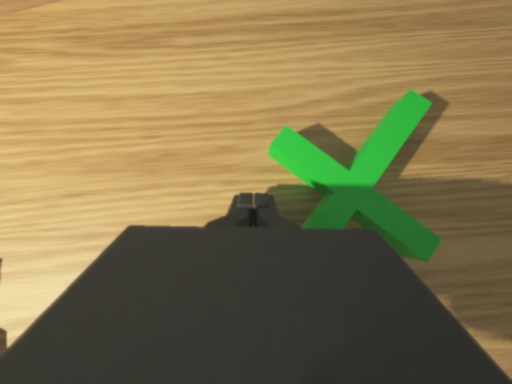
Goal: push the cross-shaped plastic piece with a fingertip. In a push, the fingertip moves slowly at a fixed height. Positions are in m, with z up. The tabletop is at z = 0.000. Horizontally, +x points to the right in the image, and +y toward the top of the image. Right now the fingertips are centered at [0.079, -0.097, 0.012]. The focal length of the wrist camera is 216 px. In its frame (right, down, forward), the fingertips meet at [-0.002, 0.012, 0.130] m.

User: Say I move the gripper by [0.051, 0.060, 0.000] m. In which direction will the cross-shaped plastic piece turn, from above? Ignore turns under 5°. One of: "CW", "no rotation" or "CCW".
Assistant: CW

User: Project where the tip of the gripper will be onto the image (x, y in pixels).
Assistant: [331, 119]
